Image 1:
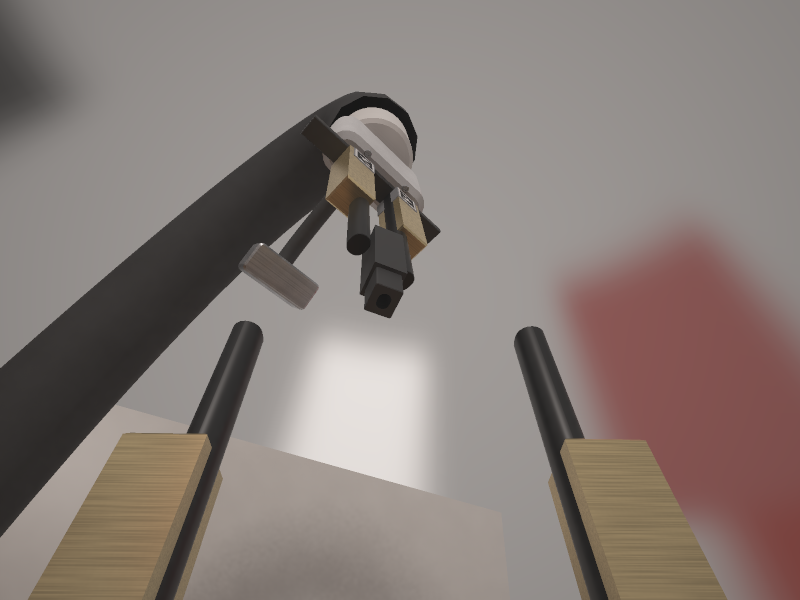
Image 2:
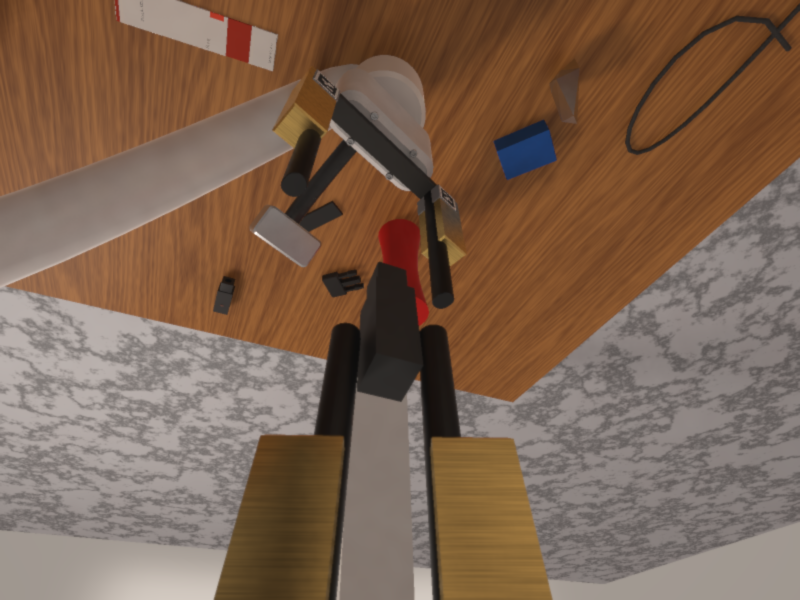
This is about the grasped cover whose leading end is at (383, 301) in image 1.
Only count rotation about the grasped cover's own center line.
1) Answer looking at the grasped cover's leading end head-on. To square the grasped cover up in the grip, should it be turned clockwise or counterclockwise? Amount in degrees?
20° clockwise
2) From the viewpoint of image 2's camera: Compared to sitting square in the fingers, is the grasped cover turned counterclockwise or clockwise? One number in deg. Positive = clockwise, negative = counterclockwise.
20
